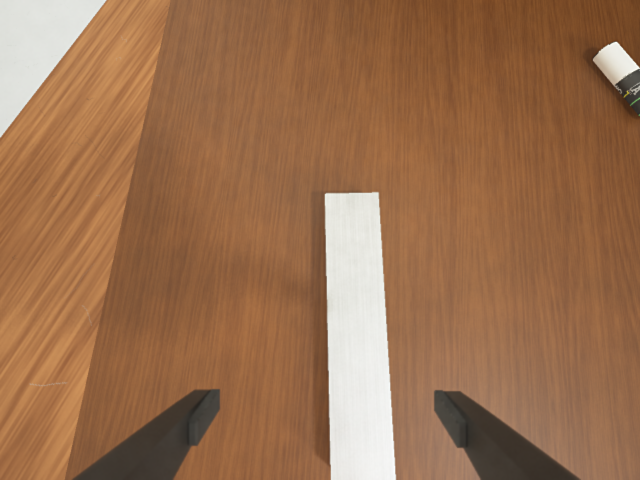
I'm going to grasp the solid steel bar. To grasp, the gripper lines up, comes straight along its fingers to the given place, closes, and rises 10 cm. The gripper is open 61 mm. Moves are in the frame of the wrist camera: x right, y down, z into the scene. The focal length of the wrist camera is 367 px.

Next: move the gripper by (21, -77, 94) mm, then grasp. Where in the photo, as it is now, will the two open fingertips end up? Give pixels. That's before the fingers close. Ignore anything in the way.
(306, 183) and (419, 182)

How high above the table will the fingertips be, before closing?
24 mm

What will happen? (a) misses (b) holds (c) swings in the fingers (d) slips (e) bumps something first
a
